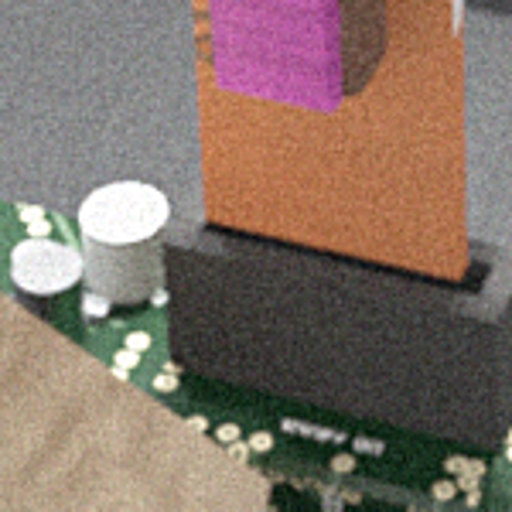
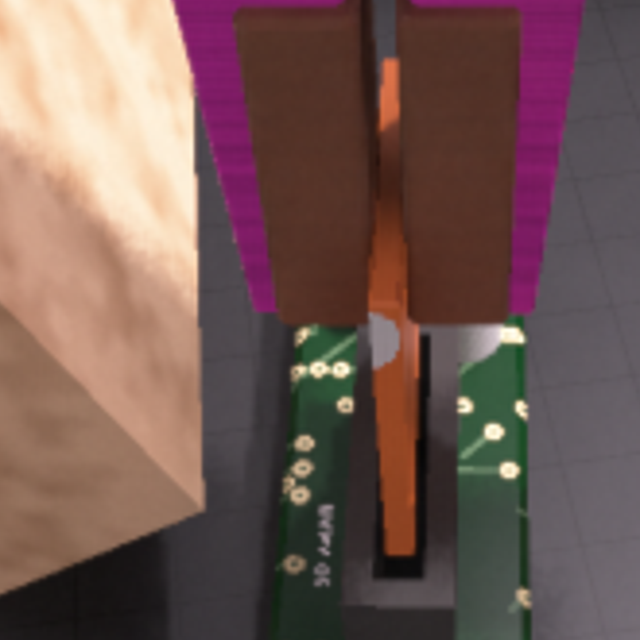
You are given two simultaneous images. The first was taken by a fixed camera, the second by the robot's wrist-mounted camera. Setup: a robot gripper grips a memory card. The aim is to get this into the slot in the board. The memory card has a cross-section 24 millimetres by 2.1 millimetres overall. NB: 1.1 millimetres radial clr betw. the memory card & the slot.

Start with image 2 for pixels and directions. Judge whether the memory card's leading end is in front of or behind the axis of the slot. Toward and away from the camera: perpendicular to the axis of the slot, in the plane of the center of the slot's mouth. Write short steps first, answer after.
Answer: Image 2: bottom at (404, 438), slot at (403, 449)
Image 1: bottom at (334, 243), slot at (345, 247)
Let g be the gap along the axis, d the offset away from image 2's camera, and s the offset to the right in image 2
s ≈ 0.1 mm
In image 2 it looks 1.0 mm out along the axis: 0.57 g + 0.82 d = 1.0
In image 1 it looks -1.0 mm across the axis (right is positive): -0.94 d + 0.33 s = -1.0
Solving: g = 0.2 mm, d = 1.1 mm
So: Behind
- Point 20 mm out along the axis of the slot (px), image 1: (339, 58)
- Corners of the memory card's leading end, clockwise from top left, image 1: (214, 205), (467, 265), (459, 281), (204, 220)
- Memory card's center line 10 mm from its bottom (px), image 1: (331, 149)
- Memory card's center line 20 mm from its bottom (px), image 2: (396, 287)
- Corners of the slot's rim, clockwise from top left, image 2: (384, 333), (431, 333), (424, 579), (372, 579)
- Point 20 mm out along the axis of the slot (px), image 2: (395, 298)
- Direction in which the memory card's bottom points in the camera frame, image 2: [0.02, 0.57, 0.82]
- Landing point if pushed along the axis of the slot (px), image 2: (404, 439)
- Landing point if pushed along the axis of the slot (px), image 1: (334, 244)

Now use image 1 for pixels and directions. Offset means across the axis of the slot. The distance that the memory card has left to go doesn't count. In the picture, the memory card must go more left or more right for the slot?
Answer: More right

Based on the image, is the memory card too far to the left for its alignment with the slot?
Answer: Yes
